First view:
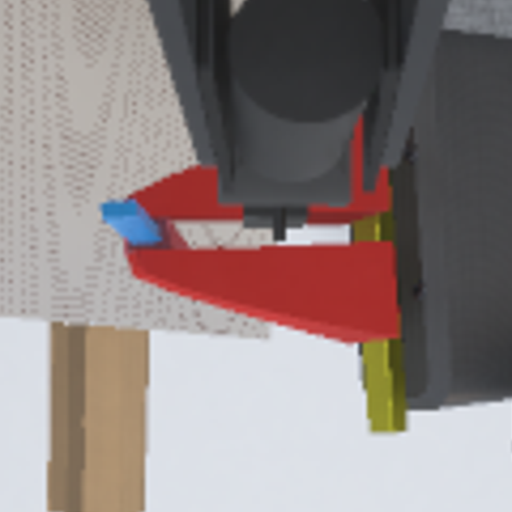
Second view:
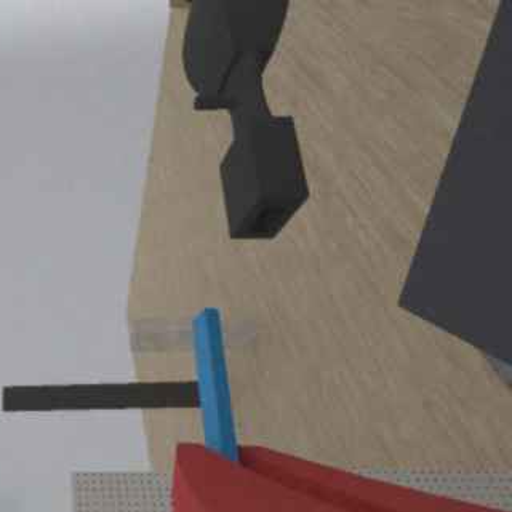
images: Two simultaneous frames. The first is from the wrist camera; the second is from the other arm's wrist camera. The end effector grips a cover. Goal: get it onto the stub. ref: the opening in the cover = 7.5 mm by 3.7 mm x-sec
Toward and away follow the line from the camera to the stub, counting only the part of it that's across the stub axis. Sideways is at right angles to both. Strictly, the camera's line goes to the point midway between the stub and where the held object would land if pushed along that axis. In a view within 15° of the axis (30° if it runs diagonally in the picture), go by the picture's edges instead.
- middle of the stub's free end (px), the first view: [118, 209]
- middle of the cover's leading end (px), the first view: [273, 207]
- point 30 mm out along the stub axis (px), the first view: [85, 176]
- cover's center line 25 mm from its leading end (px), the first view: [278, 184]
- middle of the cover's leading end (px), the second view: [267, 219]
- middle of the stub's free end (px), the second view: [204, 315]
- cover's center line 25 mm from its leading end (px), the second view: [246, 106]
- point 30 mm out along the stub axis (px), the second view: [191, 209]
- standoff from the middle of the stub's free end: 2 mm
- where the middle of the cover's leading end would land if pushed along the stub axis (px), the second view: [269, 230]
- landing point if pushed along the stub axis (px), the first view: [273, 209]
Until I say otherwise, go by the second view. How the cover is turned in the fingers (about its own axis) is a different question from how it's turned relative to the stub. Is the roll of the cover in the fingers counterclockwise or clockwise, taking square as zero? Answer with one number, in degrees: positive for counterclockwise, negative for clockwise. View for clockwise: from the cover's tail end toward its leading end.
0
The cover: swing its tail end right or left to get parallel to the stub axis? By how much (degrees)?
0°
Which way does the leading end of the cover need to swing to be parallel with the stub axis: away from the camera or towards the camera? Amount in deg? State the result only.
3° towards
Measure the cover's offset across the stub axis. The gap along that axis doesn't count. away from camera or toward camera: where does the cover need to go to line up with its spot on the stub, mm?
away from camera, 28 mm
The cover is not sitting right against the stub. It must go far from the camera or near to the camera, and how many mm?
Far from the camera, by 28 mm.
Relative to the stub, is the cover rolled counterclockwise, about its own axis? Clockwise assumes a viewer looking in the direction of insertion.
no
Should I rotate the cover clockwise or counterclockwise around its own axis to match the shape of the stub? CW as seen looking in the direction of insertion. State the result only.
counterclockwise
